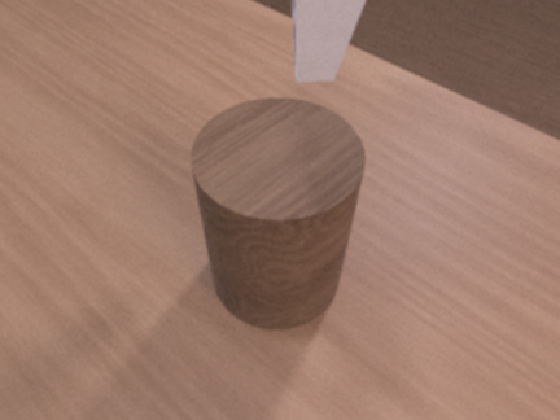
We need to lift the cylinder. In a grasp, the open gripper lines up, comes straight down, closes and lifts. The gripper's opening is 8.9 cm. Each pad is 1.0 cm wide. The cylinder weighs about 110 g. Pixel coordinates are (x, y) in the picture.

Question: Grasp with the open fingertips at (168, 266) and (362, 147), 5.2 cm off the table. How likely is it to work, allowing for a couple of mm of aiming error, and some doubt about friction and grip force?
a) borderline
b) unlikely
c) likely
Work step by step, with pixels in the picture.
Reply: Way in: clear.
The fingers overlap it by 2.1 cm from their tips.
Width at the pads: 5.6 cm
Once gripped, the pads press on it head-on.
Weight: about 110 g
Center of mass: (276, 221), 0.2 cm horizontally from the middle of where it's gripped
The pads can hold that.
Answer: c
